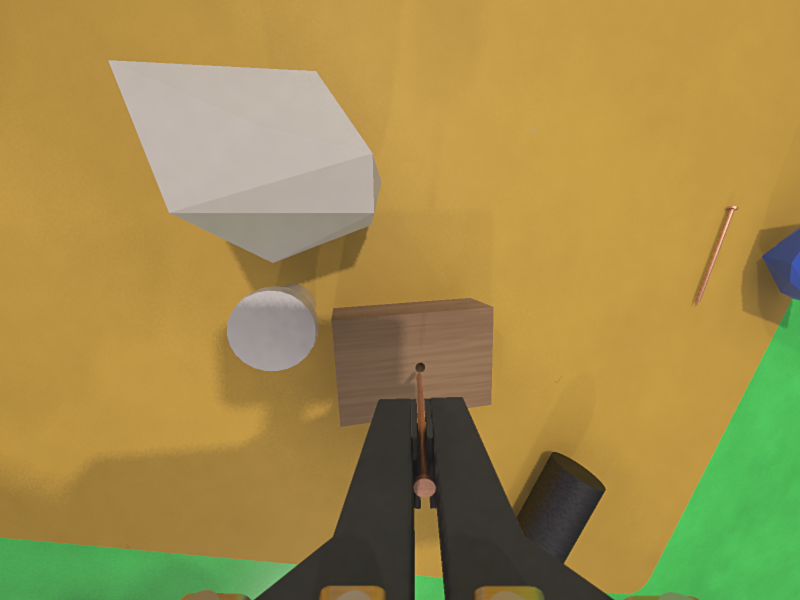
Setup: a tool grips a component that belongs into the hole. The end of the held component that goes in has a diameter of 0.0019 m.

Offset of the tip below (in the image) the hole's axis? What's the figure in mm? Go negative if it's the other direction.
0.0
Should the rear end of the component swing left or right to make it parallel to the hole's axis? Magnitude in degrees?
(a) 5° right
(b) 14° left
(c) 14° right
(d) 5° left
c
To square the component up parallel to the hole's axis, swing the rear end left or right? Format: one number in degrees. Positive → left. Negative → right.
-14
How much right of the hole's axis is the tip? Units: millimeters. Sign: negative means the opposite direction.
-1.6
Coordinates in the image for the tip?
[419, 372]
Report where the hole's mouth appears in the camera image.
[420, 367]
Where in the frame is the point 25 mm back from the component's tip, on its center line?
[420, 411]
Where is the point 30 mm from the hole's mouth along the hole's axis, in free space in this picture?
[448, 411]
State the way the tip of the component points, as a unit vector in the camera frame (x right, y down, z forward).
[0.04, -0.18, 0.98]
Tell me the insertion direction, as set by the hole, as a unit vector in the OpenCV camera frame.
[-0.19, -0.18, 0.96]
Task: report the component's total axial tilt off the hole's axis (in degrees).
14
